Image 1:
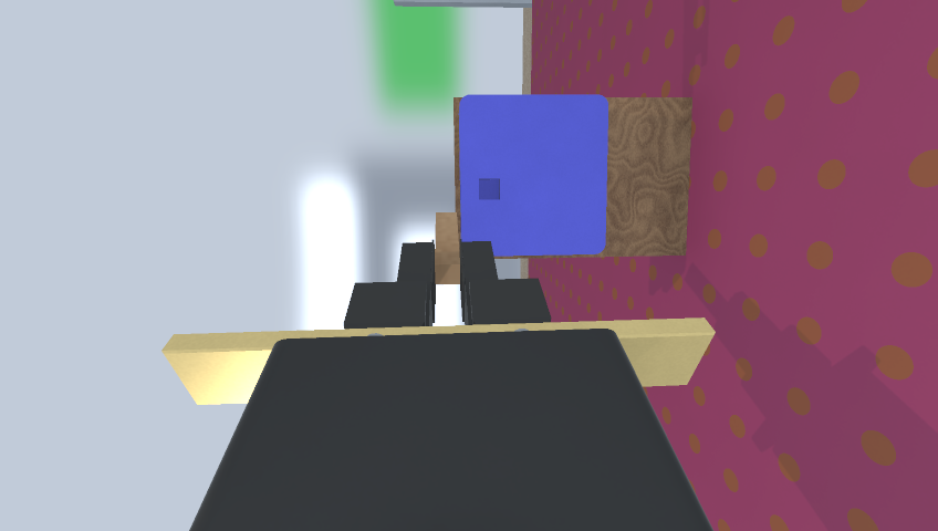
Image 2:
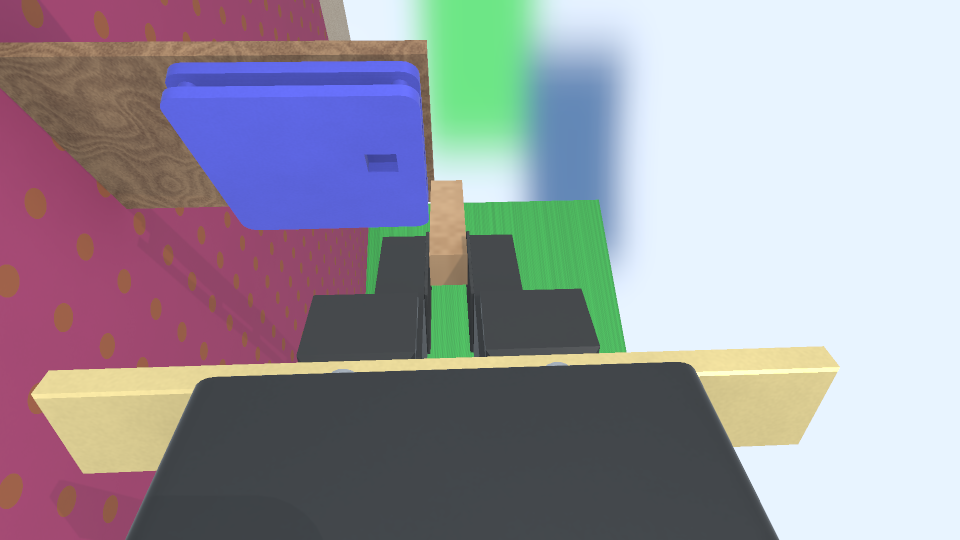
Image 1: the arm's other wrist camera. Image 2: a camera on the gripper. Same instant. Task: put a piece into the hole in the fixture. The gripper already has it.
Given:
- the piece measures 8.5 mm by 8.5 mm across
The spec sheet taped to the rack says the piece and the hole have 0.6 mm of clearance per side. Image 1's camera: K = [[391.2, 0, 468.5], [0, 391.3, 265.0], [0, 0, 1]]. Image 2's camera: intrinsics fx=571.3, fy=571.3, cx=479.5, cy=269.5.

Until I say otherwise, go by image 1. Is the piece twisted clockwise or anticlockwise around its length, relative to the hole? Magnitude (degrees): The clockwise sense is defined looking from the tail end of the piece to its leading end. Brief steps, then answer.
Across its leading end, its midline runs from (436, 221) to (456, 221)
Matched to the hole, that would run from (436, 221) to (456, 221)
So it's rolled about 0°
=> 0 degrees
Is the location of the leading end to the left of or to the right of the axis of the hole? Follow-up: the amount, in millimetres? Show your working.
Leading end at (446, 221), hole at (489, 189)
Gap along the axis ≈ 20.6 mm
Pushed straight in, it lands at (446, 222)
Its miss has a component of 42.5 px to the left
Scale that way ≈ 2.16 px/mm
Offset = 42.5 / 2.16 = 19.7 mm
=> 19.7 mm left
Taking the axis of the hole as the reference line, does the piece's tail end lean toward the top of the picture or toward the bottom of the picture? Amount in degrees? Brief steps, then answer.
Leading end at (446, 221)
30 mm back along its center line: (447, 264)
If it were straight, that would be at (445, 220)
The difference has a component of 44.2 px toward the bottom of the picture
At about 2.93 px/mm, that's 44.2 / 2.93 = 15.1 mm
Its tail end leans asin(15.1 / 30) = 30° that way, so its leading end points toward the top of the picture
=> 30 degrees down
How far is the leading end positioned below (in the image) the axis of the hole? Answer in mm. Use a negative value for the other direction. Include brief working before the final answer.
Leading end at (446, 221), hole at (489, 189)
Gap along the axis ≈ 20.6 mm
Pushed straight in, it lands at (446, 222)
Its miss has a component of 32.9 px toward the bottom of the picture
Scale that way ≈ 2.19 px/mm
Offset = 32.9 / 2.19 = 15.0 mm
=> 15.0
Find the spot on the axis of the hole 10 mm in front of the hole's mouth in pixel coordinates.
(491, 187)
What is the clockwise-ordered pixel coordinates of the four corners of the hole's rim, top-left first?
(478, 178), (499, 178), (499, 199), (479, 199)
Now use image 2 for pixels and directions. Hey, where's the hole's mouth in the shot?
(381, 163)
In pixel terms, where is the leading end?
(446, 194)
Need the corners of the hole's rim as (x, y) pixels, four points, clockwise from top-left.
(364, 154), (396, 154), (398, 171), (368, 172)
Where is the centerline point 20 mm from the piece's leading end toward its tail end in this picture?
(447, 232)
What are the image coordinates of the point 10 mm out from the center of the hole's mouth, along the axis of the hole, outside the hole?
(381, 190)
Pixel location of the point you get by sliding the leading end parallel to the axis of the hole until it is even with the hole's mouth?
(444, 133)
